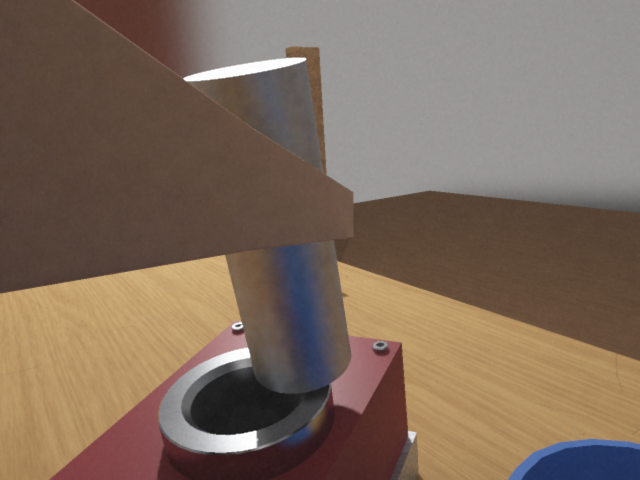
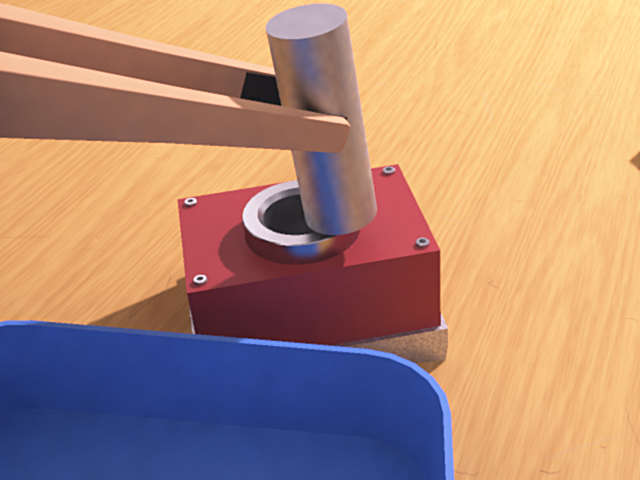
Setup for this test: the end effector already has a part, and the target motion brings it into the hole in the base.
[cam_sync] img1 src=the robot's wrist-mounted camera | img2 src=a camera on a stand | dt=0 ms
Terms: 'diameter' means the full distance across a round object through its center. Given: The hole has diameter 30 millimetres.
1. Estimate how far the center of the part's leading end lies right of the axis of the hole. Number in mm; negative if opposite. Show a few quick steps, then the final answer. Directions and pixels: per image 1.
Tip at (302, 359), hole at (245, 391)
Gap along the axis ≈ 2.4 mm
Pushed straight in, it lands at (303, 367)
Its miss has a component of 61.2 px right
Scale that way ≈ 3.66 px/mm
Offset = 61.2 / 3.66 = 16.7 mm
So: 16.7

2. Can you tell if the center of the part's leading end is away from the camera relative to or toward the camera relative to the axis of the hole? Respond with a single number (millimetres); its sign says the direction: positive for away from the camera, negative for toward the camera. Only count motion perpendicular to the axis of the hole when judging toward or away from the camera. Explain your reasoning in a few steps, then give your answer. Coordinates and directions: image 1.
Image 1: tip at (302, 359), hole at (245, 391)
Image 2: tip at (341, 213), hole at (300, 210)
Let g be the gap along the axis, d the offset away from image 1's camera, and s the offset to the right in image 1
s ≈ 16.7 mm
In image 1 it looks 4.7 mm out along the axis: 0.83 g + 0.55 d - 0.04 s = 4.7
In image 2 it looks 15.4 mm across the axis (right is positive): 0.76 d + 0.65 s = 15.4
Solving: g = 2.5 mm, d = 6.0 mm
So: 6.0

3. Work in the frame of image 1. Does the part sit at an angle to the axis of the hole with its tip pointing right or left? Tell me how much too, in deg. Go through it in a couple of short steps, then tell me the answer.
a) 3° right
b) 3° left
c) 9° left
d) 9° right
Tip at (302, 359)
50 mm back along its center line: (269, 193)
If it were straight, that would be at (277, 187)
The difference has a component of 10.0 px left
At about 4.04 px/mm, that's 10.0 / 4.04 = 2.5 mm
Its back end leans asin(2.5 / 50) = 3° that way, so its tip points right
So: a

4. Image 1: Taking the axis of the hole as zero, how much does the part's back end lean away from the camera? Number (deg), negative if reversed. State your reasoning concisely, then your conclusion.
If it were straight, the part would be seen about 58° from end-on
It's seen about 54° from end-on
Its back end leans 58 - 54 = 4° toward the camera, so its tip points away from the camera
So: -4
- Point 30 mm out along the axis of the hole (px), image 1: (226, 289)
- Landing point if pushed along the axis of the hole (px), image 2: (341, 218)
